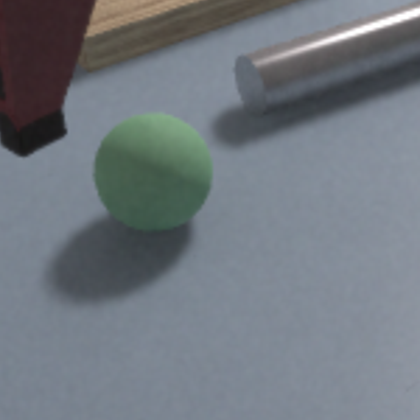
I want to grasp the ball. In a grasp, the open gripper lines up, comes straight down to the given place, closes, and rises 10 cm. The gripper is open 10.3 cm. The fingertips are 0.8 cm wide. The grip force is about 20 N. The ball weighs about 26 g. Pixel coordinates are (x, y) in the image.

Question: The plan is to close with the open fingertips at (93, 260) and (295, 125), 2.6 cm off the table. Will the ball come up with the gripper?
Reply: No
